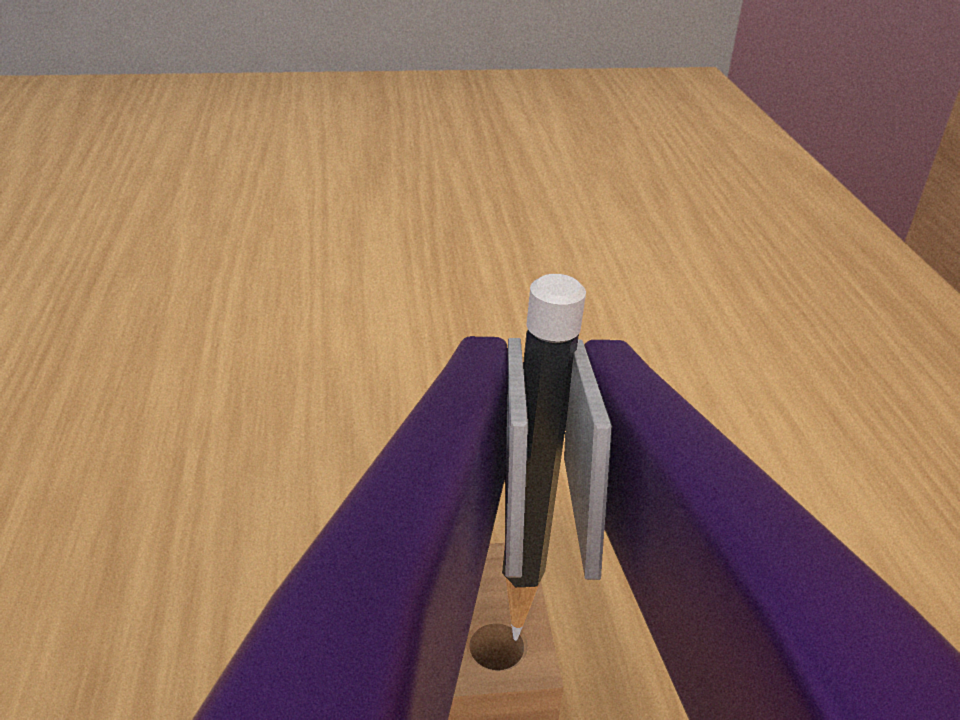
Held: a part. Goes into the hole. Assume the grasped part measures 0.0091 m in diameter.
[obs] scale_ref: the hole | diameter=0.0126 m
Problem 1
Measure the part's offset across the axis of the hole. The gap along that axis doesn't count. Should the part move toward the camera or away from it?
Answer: away
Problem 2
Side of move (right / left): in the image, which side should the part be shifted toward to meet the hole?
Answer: Left
